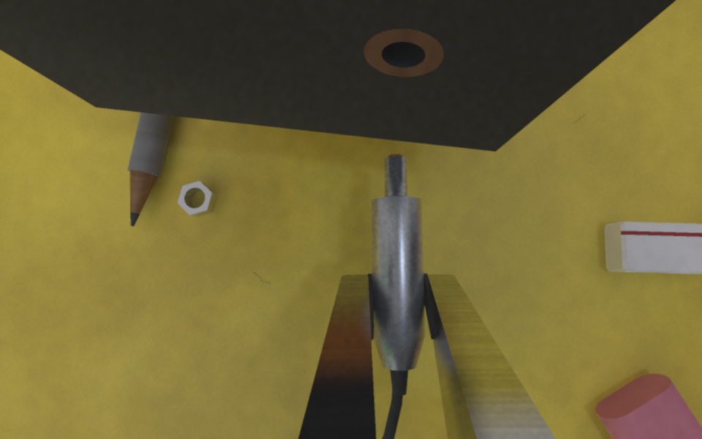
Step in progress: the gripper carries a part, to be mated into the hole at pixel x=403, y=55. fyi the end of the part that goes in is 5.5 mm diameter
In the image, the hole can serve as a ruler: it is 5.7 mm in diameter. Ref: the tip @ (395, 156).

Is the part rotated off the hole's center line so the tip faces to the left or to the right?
left
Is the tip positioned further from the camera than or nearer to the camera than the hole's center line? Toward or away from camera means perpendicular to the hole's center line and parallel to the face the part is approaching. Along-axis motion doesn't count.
further
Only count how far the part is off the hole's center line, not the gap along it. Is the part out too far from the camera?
Yes
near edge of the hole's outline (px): (404, 41)
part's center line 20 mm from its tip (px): (396, 238)
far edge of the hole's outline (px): (402, 67)
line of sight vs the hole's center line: 58 degrees
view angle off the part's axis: 72 degrees
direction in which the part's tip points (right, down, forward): [0.00, -0.99, 0.12]
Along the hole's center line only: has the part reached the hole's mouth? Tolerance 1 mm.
yes
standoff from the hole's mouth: 0.4 mm
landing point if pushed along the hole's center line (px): (395, 154)
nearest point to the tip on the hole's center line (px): (403, 58)
